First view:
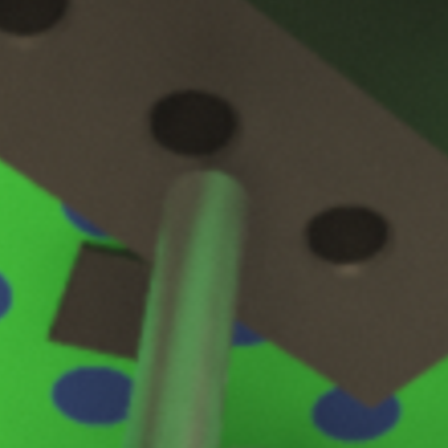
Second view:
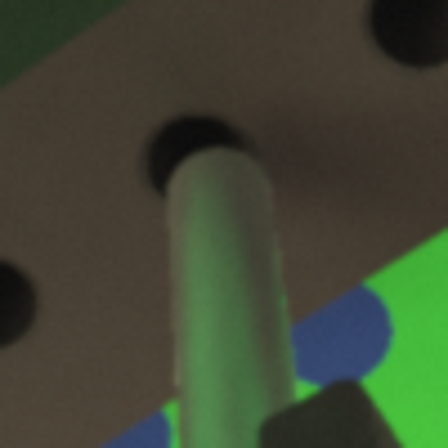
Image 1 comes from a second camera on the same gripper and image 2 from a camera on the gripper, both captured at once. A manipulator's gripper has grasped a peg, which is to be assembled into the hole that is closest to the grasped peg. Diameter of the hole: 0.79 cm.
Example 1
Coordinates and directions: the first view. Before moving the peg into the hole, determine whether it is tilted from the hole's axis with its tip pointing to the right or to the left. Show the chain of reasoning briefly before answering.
Tip at [208, 201]
20 mm back along its center line: [182, 371]
If it were straight, that would be at [206, 366]
The difference has a component of 23.7 px to the left
At about 12.45 px/mm, that's 23.7 / 12.45 = 1.9 mm
Its tail end leans asin(1.9 / 20) = 5° that way, so its tip points to the right
=> Right
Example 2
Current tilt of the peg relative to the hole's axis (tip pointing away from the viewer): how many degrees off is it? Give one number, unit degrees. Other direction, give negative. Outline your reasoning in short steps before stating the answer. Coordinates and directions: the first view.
If it were straight, the peg would be seen about 42° from end-on
It's seen about 44° from end-on
Its tail end leans 44 - 42 = 2° away from the viewer, so its tip points toward the viewer
=> -2
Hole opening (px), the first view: [192, 129]
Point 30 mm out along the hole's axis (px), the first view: [186, 368]
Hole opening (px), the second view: [198, 167]
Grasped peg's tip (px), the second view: [219, 194]
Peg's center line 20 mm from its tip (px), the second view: [232, 340]
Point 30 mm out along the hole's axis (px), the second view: [205, 338]
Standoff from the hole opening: 8.7 mm
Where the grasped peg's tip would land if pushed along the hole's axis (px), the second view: [216, 152]
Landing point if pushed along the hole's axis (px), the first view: [208, 138]
